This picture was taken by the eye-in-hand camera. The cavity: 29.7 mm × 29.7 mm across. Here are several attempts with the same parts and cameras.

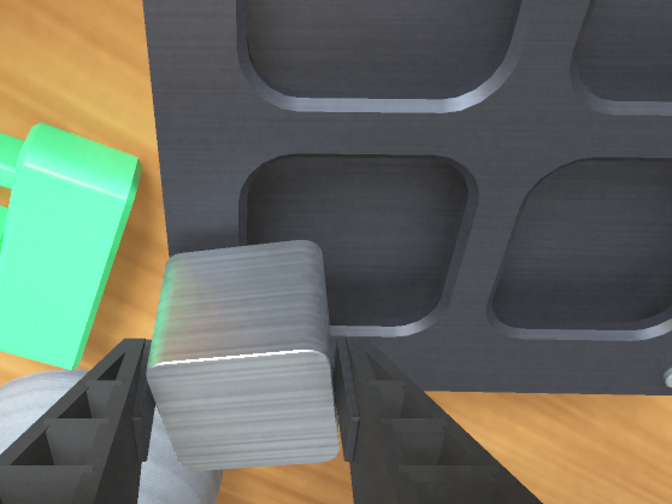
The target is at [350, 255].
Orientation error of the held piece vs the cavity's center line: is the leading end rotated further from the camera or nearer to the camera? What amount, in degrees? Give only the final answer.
0°
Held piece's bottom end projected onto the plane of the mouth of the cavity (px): [252, 294]
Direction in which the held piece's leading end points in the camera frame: [0.03, -0.72, 0.69]
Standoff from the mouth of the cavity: 2.6 mm

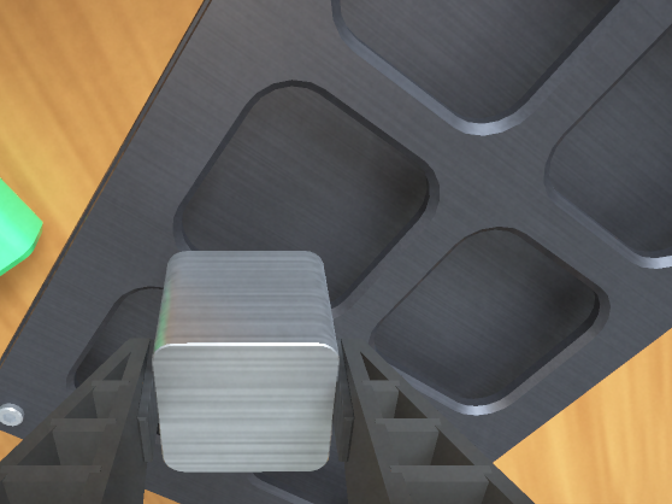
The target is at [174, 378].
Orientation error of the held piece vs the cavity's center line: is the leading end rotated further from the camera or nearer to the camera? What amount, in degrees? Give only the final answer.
0°
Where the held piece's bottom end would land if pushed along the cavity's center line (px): [245, 291]
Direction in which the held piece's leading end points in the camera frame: [0.00, -0.63, 0.77]
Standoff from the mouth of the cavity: 6.3 mm

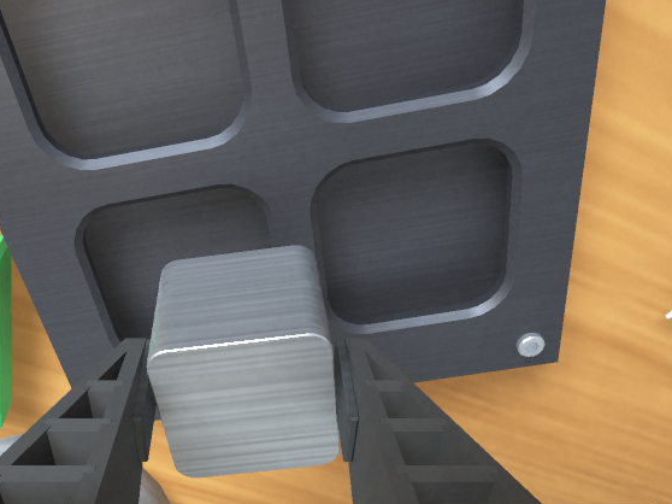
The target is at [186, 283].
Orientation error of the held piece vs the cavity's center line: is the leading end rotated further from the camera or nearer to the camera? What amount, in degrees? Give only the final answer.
0°
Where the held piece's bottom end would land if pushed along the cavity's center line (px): [244, 276]
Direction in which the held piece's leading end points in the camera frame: [-0.02, -0.62, 0.79]
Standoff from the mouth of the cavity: 11.6 mm

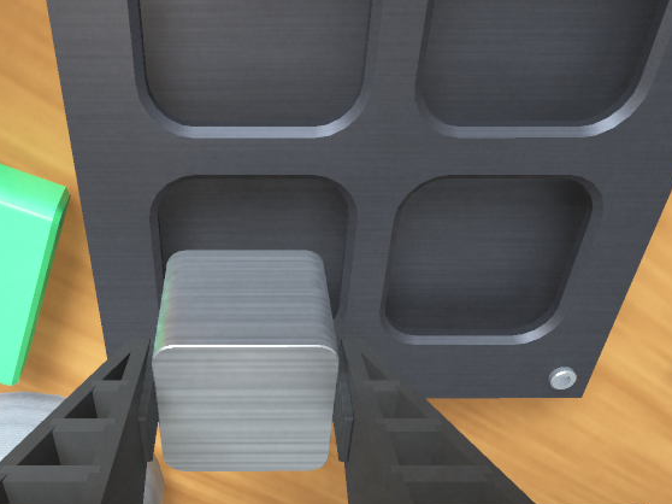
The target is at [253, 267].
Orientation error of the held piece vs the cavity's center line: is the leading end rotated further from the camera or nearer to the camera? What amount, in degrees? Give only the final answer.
0°
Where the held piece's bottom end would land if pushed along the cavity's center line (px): [245, 273]
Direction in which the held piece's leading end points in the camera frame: [0.00, -0.64, 0.76]
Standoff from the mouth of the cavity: 11.2 mm

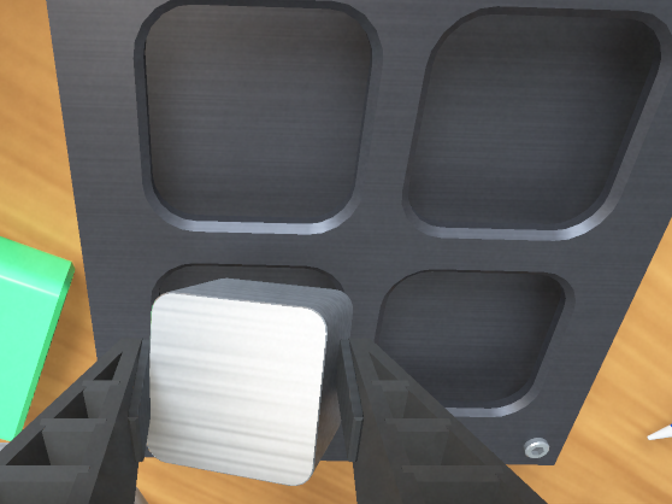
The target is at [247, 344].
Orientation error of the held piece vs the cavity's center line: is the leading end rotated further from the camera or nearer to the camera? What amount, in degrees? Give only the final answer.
28° further
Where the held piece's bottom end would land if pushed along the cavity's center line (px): [272, 312]
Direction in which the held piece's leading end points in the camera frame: [0.29, -0.19, 0.94]
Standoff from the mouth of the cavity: 11.4 mm

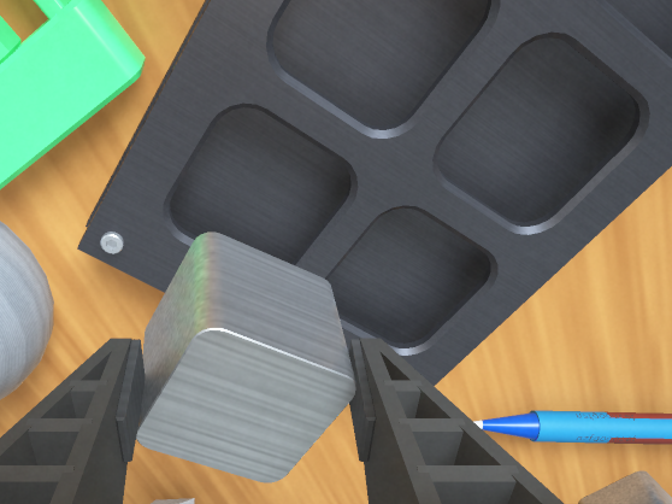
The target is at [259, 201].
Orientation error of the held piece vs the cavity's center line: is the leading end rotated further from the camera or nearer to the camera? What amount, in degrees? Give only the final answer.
2° nearer
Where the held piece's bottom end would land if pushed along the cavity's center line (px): [238, 193]
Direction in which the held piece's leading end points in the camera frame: [-0.05, -0.66, 0.75]
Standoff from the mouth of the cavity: 39.8 mm

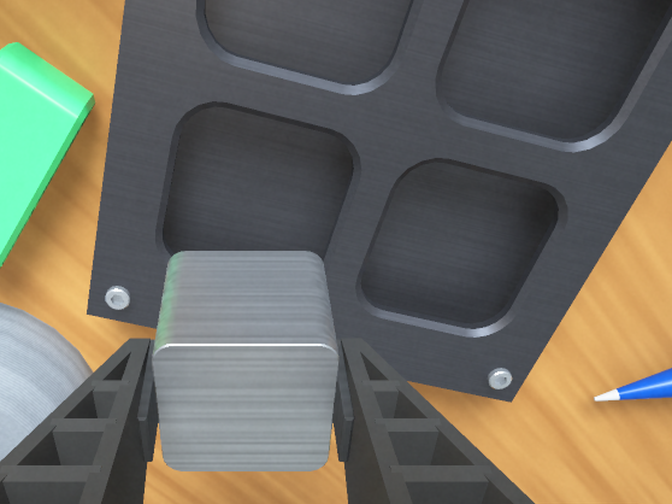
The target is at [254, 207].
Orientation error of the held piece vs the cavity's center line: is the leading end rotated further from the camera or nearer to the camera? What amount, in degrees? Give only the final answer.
4° nearer
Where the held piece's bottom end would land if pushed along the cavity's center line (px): [247, 243]
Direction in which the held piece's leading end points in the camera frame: [0.00, -0.63, 0.77]
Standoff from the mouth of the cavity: 23.7 mm

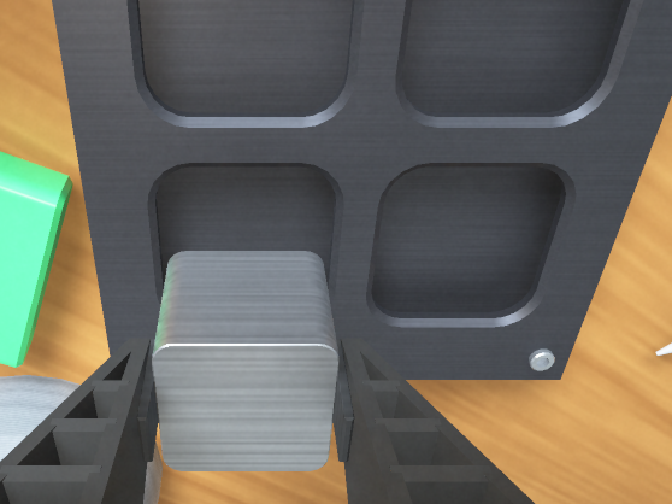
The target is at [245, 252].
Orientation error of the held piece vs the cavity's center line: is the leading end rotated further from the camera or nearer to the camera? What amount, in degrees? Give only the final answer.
0°
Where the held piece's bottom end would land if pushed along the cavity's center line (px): [245, 252]
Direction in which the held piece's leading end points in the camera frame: [0.00, -0.63, 0.77]
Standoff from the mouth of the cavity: 18.3 mm
